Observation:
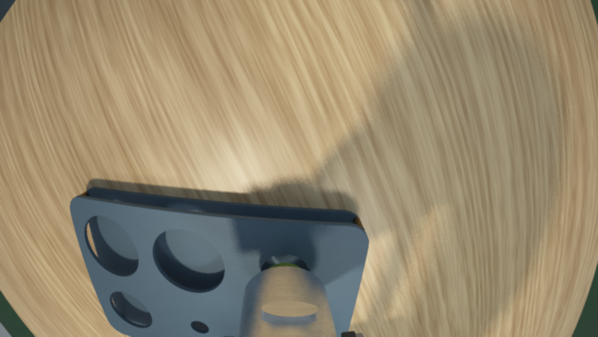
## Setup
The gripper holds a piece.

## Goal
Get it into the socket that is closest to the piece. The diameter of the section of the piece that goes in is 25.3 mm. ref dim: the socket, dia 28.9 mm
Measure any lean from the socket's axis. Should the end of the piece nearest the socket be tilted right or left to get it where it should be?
right
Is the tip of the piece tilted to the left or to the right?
The tip is tilted to the left.
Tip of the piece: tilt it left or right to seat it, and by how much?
Right by 4°
